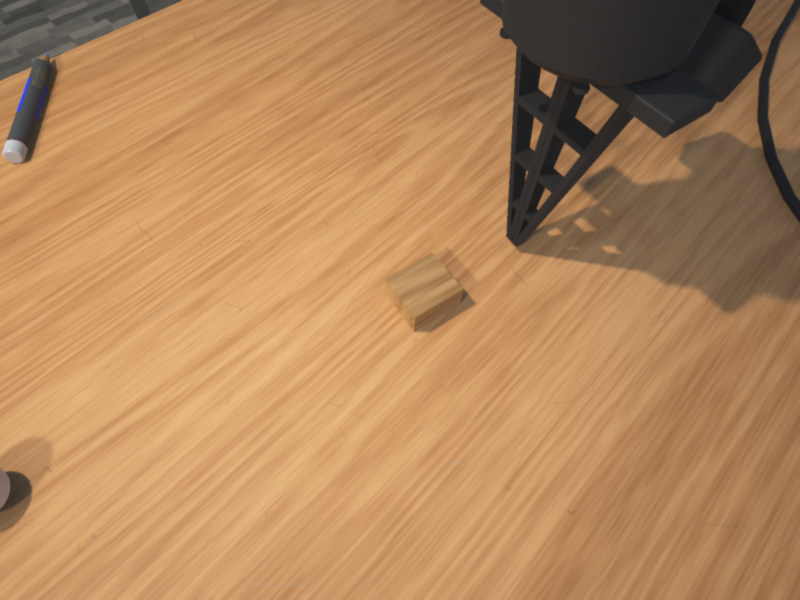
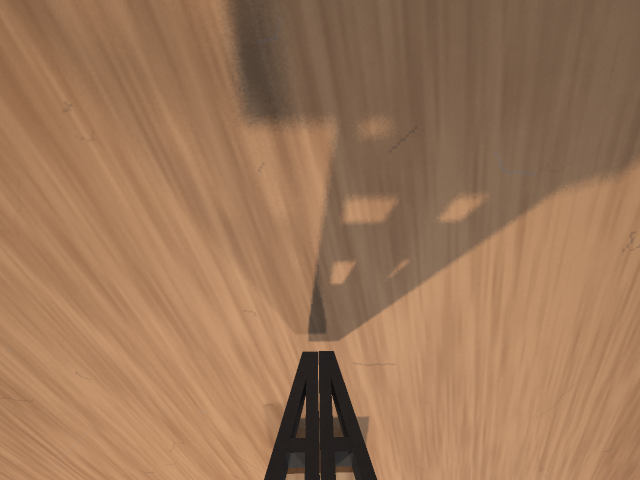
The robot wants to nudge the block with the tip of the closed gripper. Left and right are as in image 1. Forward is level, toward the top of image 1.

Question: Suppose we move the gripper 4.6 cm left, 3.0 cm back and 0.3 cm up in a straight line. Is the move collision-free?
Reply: No
